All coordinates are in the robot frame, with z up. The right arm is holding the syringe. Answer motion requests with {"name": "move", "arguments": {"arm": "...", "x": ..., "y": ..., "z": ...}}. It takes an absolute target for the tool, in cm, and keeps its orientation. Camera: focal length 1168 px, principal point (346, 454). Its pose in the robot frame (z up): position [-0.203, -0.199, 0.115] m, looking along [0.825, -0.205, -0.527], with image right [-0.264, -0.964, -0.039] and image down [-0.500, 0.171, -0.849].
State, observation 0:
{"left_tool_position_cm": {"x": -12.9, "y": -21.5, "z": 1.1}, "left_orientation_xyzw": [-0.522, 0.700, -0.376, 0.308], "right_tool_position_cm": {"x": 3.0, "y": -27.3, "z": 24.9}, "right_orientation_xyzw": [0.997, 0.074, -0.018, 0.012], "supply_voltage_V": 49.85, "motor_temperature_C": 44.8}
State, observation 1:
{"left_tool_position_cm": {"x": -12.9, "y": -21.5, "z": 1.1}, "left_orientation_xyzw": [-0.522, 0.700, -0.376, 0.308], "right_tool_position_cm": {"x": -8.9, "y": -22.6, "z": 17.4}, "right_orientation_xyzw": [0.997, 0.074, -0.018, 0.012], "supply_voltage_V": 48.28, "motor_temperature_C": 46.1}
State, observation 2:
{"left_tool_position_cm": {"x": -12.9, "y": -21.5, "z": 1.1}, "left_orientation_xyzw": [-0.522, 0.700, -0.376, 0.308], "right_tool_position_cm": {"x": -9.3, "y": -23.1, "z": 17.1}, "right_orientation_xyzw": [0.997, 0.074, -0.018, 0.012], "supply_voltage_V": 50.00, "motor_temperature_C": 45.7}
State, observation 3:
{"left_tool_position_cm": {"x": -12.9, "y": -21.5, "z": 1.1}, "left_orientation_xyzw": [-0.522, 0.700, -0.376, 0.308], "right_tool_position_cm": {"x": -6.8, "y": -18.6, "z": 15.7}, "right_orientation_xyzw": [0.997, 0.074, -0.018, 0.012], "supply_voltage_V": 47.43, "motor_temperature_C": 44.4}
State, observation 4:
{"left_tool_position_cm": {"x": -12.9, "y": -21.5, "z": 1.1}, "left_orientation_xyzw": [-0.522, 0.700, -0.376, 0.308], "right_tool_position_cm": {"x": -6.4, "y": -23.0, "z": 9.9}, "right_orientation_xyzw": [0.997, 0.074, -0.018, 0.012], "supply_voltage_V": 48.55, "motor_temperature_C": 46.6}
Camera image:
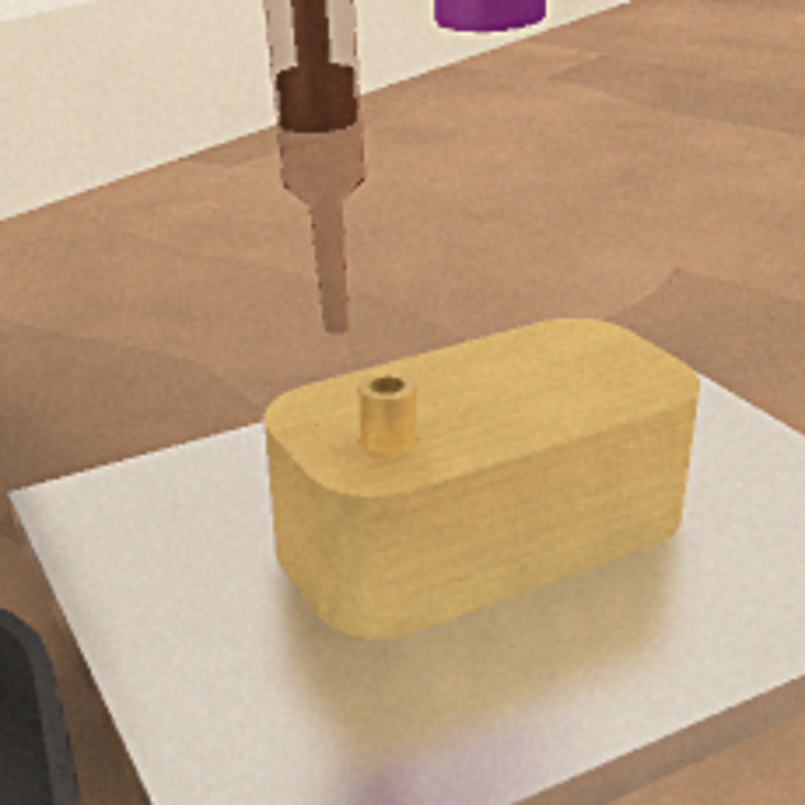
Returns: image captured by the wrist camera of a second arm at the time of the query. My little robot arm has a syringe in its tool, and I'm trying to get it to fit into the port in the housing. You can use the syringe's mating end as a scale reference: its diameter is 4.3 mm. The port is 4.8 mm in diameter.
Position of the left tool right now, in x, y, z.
{"x": -12.9, "y": -21.5, "z": 1.1}
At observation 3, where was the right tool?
{"x": -6.8, "y": -18.6, "z": 15.7}
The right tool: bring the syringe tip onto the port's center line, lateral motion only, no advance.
{"name": "move", "arguments": {"arm": "right", "x": -7.0, "y": -23.5, "z": 9.9}}
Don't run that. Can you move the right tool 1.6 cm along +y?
{"name": "move", "arguments": {"arm": "right", "x": -6.4, "y": -21.4, "z": 9.9}}
